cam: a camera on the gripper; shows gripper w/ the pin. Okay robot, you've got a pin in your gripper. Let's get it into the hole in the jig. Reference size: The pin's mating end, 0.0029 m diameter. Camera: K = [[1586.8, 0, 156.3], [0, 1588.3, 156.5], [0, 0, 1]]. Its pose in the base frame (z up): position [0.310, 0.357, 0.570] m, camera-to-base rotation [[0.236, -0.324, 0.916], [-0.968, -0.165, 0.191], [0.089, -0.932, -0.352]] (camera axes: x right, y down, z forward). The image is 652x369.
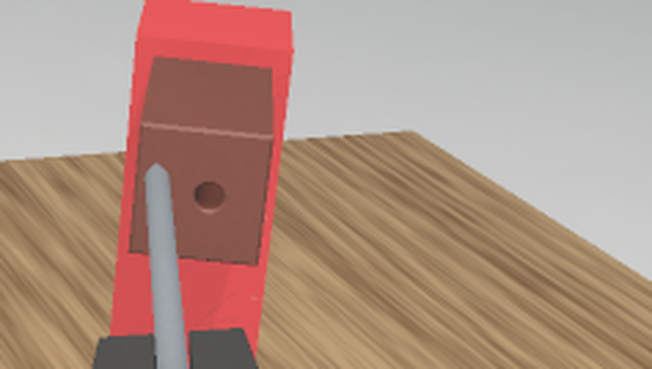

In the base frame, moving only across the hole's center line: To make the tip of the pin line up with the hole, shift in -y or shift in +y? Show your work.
Move right ≈ 7.1 mm, along [0.18, -0.98, -0.01]
Move away from the camera ≈ 5.0 mm, along [0.00, 0.01, -1.00]
y: 7.1 × -0.98 + 5.0 × 0.01 = -6.9 mm
Final answer: -y

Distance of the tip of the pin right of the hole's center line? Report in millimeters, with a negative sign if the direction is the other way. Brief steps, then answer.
Leading end at [155, 165], hole at [209, 197]
Gap along the axis ≈ 3.9 mm
Pushed straight in, it lands at [157, 154]
Its miss has a component of 56.2 px left
Scale that way ≈ 7.94 px/mm
Offset = 56.2 / 7.94 = 7.1 mm
Final answer: -7.1

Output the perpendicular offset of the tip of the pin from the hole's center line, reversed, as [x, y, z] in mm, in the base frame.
[1.3, -6.9, -5.1]

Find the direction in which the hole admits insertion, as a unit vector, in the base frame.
[0.98, 0.18, 0.00]

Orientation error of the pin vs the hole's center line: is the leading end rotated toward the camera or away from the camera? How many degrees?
0°

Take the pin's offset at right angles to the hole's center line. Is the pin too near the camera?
Yes

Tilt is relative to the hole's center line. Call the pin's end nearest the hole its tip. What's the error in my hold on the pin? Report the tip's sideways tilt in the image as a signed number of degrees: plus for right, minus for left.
-5°
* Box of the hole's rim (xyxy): [194, 184, 223, 210]
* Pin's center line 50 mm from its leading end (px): [171, 359]
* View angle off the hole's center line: 22°
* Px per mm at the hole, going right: 7.9
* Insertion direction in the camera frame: [0.06, -0.35, 0.94]
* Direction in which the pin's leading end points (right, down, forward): [-0.03, -0.36, 0.93]
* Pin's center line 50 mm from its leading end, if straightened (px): [124, 353]
